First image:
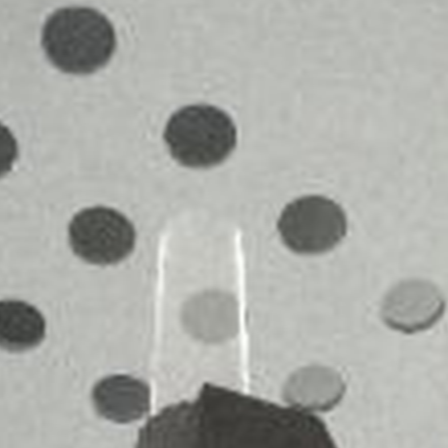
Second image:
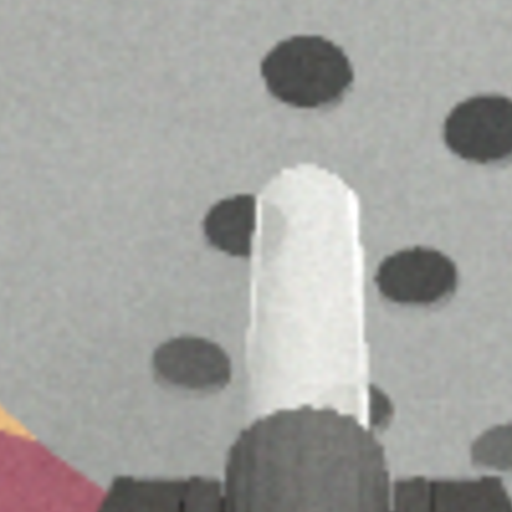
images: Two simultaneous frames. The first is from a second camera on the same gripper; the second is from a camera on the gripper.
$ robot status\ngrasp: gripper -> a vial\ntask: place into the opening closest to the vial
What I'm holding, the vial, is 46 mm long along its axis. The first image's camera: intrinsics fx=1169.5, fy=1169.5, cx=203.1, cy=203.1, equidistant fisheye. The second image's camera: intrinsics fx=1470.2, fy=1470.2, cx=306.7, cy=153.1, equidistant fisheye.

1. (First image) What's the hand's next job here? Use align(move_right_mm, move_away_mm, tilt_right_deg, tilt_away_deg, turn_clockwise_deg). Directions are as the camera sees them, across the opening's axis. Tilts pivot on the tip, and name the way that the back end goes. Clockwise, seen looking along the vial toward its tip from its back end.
align(-0.1, -0.1, 0, 0, 0)
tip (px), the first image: (200, 240)
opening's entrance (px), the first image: (200, 136)
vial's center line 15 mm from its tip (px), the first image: (200, 323)
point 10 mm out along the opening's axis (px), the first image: (200, 175)
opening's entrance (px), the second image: (306, 76)
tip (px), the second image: (306, 205)
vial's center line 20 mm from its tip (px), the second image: (306, 349)
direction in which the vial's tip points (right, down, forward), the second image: [0.00, -0.50, 0.87]
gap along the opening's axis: 24.4 mm
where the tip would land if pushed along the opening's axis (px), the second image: (306, 75)
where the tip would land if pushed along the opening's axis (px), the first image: (200, 137)
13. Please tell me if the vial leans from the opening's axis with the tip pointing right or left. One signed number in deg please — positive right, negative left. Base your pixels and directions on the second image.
0
